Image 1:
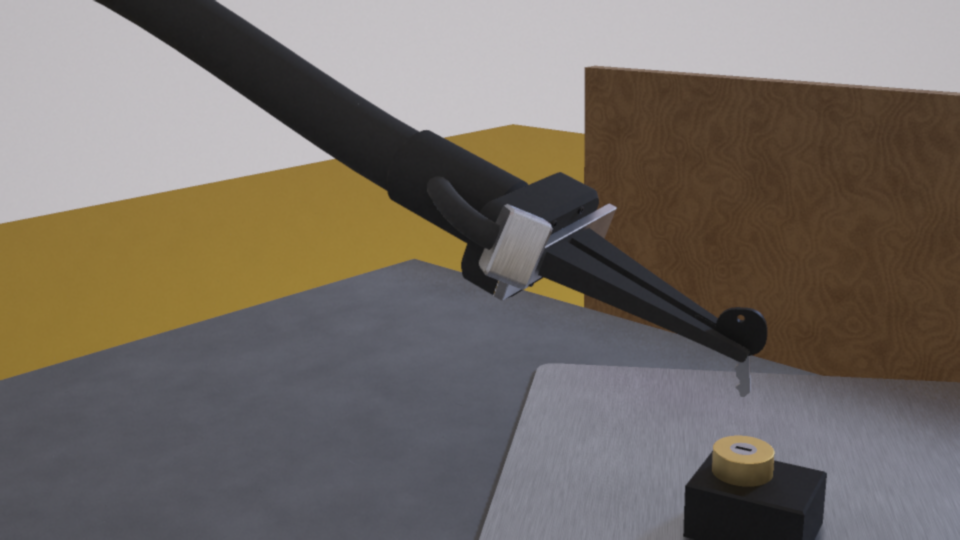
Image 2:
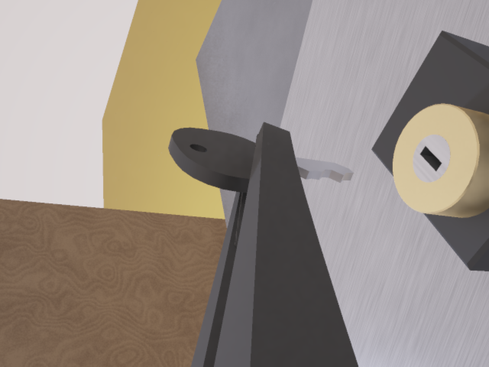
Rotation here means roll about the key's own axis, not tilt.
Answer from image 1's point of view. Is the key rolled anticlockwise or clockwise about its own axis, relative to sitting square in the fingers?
Anticlockwise
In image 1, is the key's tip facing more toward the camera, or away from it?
Away
